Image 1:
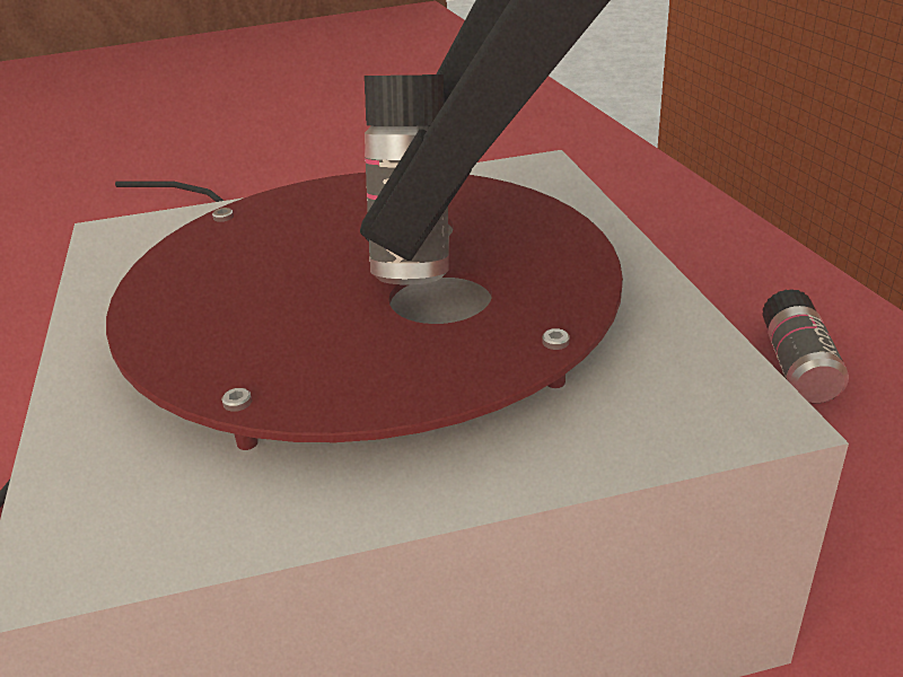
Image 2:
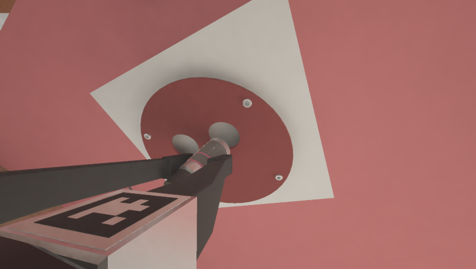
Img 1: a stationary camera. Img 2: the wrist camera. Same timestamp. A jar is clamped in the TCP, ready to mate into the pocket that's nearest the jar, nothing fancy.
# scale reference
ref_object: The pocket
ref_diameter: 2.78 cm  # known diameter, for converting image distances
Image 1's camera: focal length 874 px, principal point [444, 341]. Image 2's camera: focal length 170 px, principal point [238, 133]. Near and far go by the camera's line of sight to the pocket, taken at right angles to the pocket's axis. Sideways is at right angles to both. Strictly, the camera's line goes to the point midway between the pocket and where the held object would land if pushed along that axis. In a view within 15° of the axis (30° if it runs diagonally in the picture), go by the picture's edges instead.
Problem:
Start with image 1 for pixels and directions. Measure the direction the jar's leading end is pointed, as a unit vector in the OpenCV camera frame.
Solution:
[0.02, 0.96, 0.29]
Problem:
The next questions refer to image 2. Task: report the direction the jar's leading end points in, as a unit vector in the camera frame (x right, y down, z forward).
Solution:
[0.47, -0.51, 0.72]
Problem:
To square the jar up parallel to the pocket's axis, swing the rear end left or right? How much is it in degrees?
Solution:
right, 15 deg
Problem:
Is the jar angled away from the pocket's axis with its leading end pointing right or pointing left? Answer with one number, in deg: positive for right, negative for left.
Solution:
15
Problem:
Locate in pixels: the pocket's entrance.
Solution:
[223, 136]
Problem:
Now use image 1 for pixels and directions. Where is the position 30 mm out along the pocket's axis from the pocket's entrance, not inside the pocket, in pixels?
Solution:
[433, 192]
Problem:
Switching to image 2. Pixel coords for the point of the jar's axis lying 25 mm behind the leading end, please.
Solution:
[202, 165]
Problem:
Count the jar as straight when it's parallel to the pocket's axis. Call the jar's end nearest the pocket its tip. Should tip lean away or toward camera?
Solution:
away
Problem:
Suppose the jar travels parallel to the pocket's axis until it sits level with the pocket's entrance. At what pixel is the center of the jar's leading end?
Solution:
[222, 144]
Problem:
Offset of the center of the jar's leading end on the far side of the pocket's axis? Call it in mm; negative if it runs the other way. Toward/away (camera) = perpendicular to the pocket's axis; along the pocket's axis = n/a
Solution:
8.5
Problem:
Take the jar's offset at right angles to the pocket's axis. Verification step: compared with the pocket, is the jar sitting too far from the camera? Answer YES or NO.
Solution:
YES
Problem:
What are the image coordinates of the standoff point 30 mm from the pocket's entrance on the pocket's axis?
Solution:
[212, 160]
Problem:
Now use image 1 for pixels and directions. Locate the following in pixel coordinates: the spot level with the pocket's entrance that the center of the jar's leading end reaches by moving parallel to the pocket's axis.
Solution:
[411, 290]
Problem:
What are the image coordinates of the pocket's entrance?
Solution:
[440, 295]
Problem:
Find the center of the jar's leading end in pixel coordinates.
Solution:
[409, 277]
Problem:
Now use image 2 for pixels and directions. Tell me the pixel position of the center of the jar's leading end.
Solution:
[220, 147]
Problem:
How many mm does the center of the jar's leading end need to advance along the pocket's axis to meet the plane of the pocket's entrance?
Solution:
4.2 mm
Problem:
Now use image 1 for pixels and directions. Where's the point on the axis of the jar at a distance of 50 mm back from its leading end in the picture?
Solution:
[404, 83]
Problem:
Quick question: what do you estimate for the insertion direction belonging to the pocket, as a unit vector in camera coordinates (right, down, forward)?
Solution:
[0.06, 0.83, 0.56]
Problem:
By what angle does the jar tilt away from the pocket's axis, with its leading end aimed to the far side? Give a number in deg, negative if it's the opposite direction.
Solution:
-17
